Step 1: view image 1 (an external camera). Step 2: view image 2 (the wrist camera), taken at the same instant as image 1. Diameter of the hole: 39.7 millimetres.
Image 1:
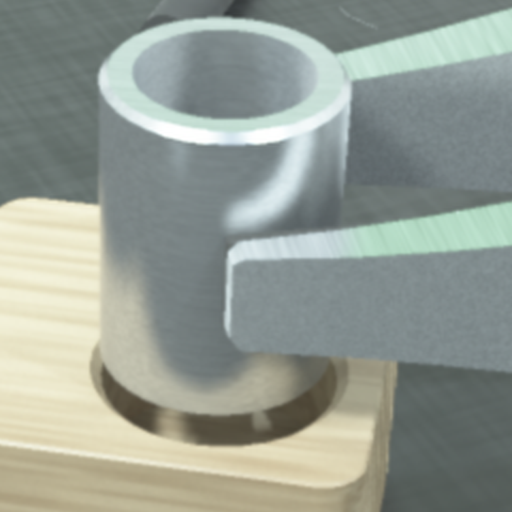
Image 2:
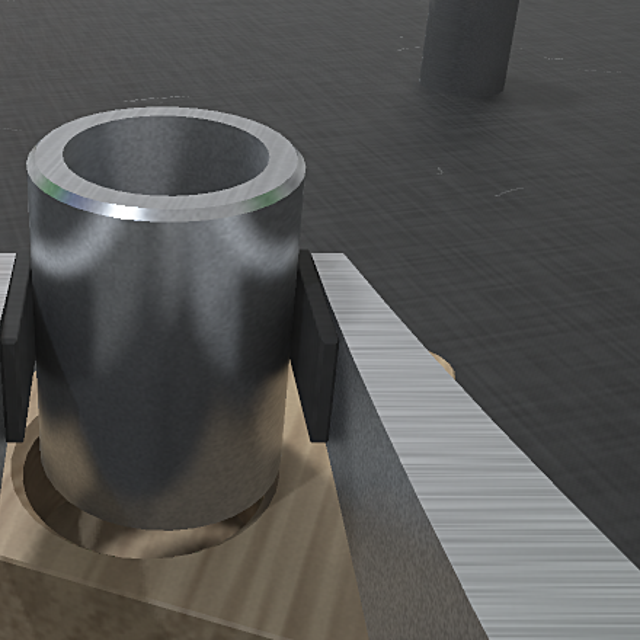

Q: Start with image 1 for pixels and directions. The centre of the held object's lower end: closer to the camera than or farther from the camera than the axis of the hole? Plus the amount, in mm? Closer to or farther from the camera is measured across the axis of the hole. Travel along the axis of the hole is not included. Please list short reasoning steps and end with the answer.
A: Image 1: lower end at (215, 344), hole at (219, 366)
Image 2: lower end at (160, 444), hole at (144, 459)
Let g be the gap along the axis, d the offset away from image 1's camera, and s the offset to the right in image 1
s ≈ -0.8 mm
In image 1 it looks 3.7 mm out along the axis: 0.81 g + 0.59 d = 3.7
In image 2 it looks 2.5 mm across the axis (right is positive): 0.98 d - 0.18 s = 2.5
Solving: g = 2.8 mm, d = 2.4 mm
Final answer: 2.4 mm farther
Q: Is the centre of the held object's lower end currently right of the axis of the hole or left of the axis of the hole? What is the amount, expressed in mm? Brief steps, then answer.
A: Lower end at (215, 344), hole at (219, 366)
Gap along the axis ≈ 2.8 mm
Pushed straight in, it lands at (214, 358)
Its miss has a component of 4.8 px left
Scale that way ≈ 5.97 px/mm
Offset = 4.8 / 5.97 = 0.8 mm
Final answer: 0.8 mm left
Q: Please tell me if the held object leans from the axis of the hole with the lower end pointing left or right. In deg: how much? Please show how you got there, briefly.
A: Lower end at (215, 344)
50 mm back along its center line: (225, 79)
If it were straight, that would be at (225, 79)
The difference has a component of 0.0 px right
At about 6.52 px/mm, that's 0.0 / 6.52 = 0.0 mm
Its back end leans asin(0.0 / 50) = 0° that way
Final answer: 0°
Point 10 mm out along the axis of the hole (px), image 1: (221, 317)
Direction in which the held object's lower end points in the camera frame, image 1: [-0.02, 0.80, 0.60]
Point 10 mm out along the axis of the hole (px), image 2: (145, 409)
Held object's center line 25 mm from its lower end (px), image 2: (162, 312)
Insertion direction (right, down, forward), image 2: [0.00, 0.89, 0.45]
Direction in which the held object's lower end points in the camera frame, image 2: [0.00, 0.89, 0.45]
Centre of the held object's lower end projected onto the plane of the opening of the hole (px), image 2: (160, 458)
